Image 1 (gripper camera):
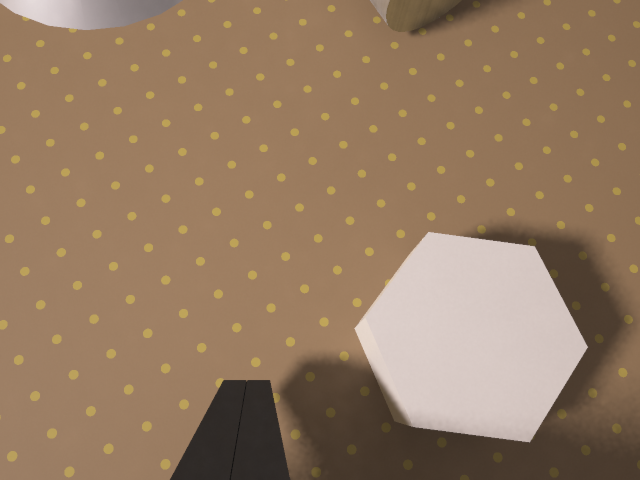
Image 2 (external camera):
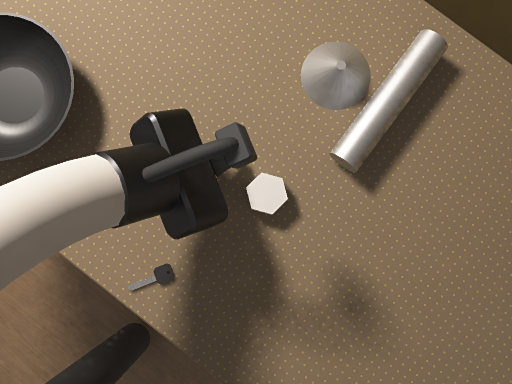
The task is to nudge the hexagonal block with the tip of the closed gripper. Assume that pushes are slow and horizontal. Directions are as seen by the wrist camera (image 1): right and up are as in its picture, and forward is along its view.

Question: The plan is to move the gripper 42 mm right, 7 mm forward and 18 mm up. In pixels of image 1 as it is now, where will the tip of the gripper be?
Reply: [432, 305]

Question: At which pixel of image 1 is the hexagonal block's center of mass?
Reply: [461, 337]

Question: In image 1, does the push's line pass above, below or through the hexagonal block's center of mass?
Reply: Above it

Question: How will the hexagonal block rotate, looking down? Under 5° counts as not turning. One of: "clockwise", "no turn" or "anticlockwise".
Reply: clockwise
